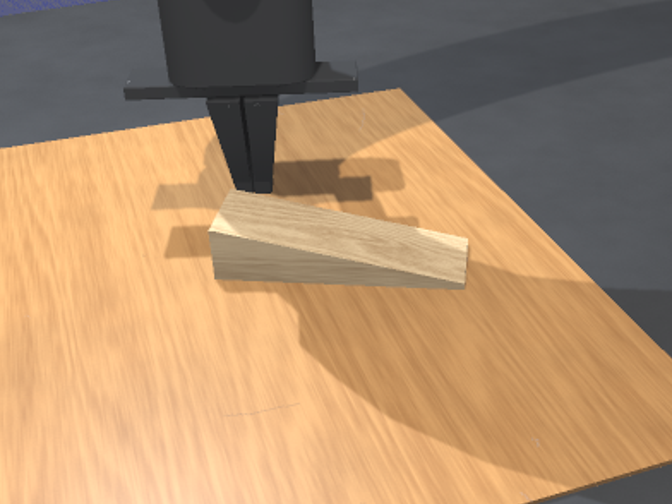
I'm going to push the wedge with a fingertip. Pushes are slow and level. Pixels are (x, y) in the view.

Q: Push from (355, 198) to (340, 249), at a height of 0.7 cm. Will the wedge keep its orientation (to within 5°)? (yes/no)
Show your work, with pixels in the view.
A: In the view, it goes mostly down.
The center of mass is at (312, 244).
The push's line passes right of the center of mass.
Pushing down, right of the center of mass, turns it clockwise.
Answer: no
